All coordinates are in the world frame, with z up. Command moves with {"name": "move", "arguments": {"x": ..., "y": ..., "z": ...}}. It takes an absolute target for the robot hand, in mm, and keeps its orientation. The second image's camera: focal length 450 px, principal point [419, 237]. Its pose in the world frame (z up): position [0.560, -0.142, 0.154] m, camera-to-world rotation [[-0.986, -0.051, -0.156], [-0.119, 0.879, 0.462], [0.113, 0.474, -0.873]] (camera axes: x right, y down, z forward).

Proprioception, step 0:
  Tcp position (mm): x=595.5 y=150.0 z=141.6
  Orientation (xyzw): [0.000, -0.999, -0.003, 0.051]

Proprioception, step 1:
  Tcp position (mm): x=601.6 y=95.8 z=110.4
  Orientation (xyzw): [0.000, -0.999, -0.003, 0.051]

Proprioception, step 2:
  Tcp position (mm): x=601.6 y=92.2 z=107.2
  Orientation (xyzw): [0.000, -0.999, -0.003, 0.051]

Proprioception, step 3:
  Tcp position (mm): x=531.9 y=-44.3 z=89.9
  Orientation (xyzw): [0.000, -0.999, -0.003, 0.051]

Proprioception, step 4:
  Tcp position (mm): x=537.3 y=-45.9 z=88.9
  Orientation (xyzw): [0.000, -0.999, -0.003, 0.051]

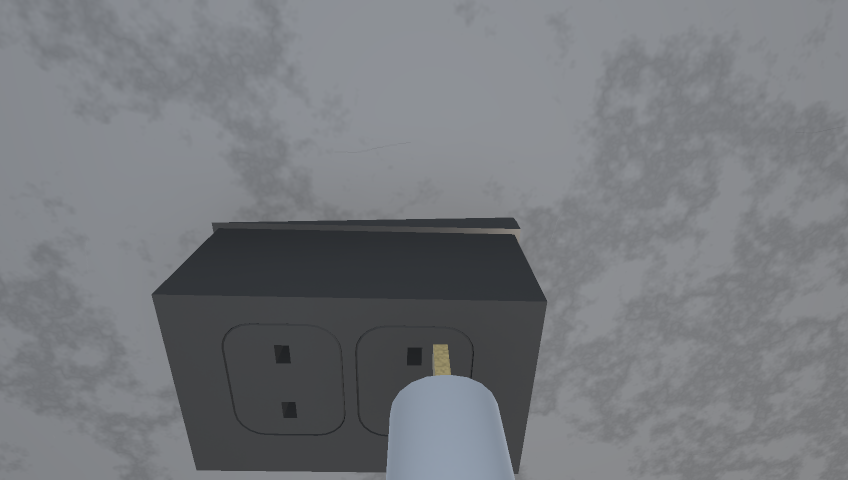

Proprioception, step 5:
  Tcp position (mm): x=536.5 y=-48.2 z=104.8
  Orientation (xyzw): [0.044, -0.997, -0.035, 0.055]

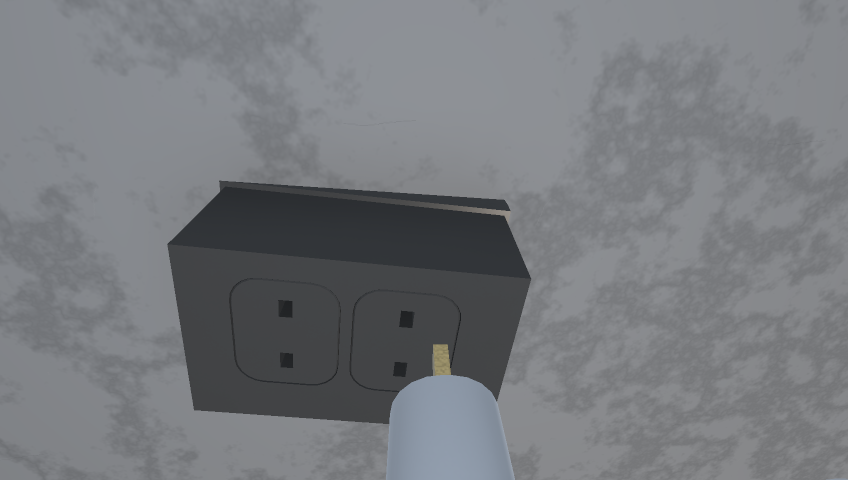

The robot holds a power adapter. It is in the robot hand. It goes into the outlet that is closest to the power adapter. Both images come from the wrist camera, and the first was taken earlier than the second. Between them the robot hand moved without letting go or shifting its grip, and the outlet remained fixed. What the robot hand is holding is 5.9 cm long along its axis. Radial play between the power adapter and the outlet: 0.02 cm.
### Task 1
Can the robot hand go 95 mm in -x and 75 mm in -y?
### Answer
{"name": "move", "arguments": {"x": 441.5, "y": -123.2, "z": 104.8}}

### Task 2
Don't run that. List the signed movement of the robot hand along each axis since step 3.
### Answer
x=4.6 y=-3.9 z=14.9
